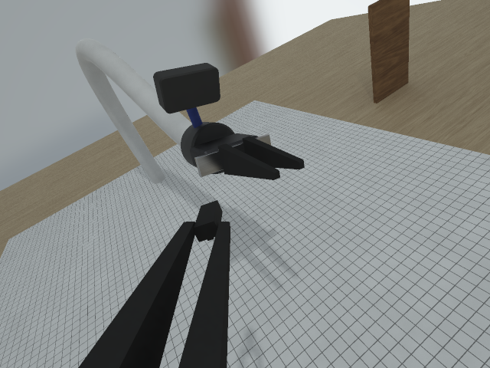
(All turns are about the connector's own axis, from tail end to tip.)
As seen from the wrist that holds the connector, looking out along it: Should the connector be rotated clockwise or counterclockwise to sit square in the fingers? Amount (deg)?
Clockwise, 19.6 deg

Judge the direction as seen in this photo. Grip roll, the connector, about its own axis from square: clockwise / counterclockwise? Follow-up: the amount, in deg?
Counterclockwise, 19.6 deg
